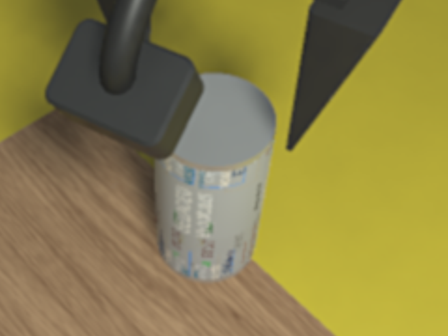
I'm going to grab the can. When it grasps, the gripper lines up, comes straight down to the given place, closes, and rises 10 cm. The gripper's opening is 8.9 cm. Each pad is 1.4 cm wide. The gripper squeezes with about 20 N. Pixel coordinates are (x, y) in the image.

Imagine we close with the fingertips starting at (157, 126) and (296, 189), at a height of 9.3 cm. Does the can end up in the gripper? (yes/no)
yes
